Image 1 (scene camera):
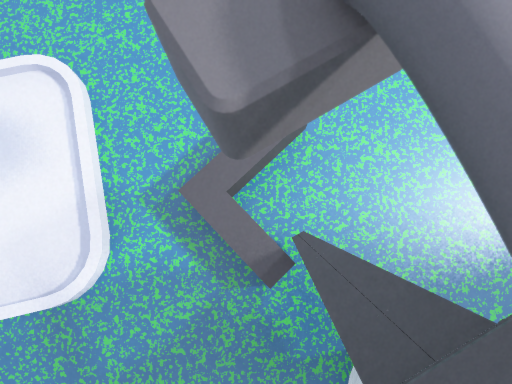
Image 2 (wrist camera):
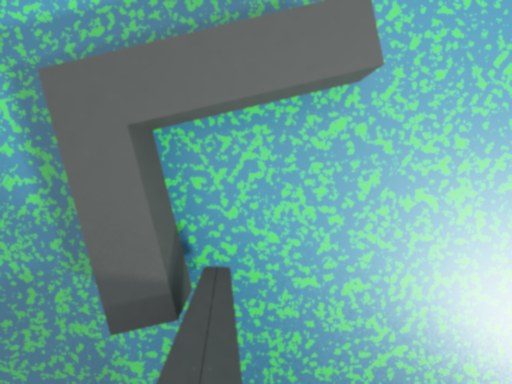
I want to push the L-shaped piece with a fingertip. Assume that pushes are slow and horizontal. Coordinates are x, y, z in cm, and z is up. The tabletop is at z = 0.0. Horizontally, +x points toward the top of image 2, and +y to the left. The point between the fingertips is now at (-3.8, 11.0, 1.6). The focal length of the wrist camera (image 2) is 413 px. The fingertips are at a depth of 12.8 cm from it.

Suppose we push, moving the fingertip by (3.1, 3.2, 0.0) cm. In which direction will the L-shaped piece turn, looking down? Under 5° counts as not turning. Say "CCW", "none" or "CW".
CW
